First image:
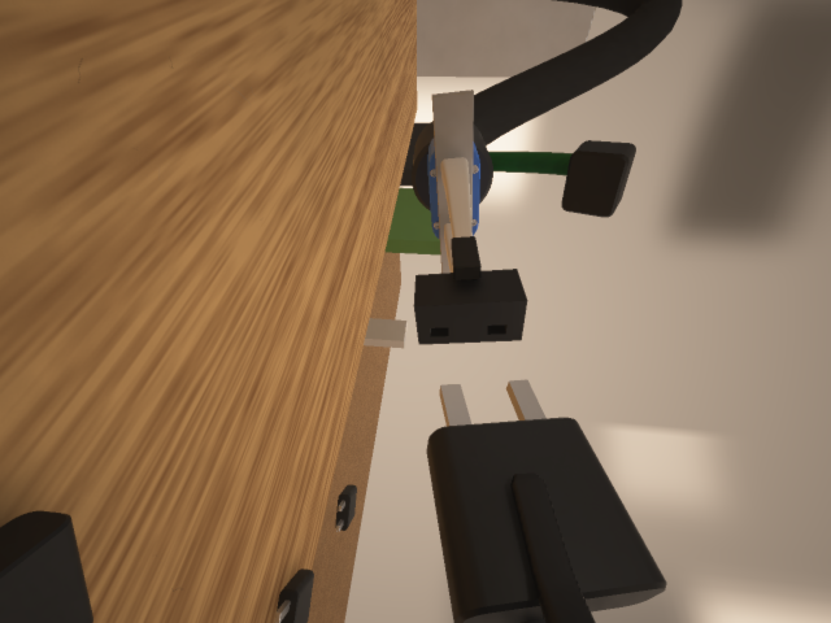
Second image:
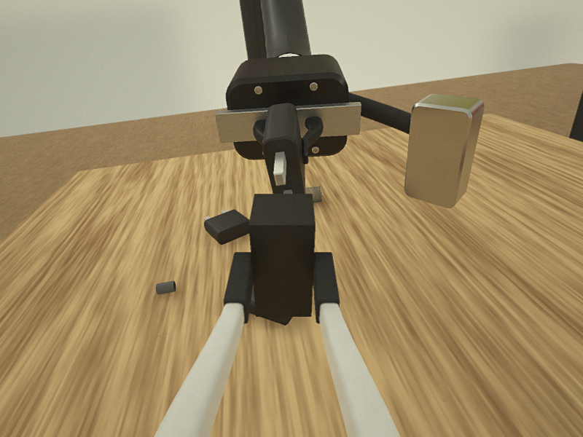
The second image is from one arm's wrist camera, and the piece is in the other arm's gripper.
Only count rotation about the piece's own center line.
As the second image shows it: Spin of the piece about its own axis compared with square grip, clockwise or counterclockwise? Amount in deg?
5.1° counterclockwise
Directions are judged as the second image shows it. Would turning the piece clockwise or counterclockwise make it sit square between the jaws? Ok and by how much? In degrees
5.1° clockwise
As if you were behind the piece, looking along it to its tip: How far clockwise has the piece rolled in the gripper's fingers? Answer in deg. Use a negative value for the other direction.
5.1
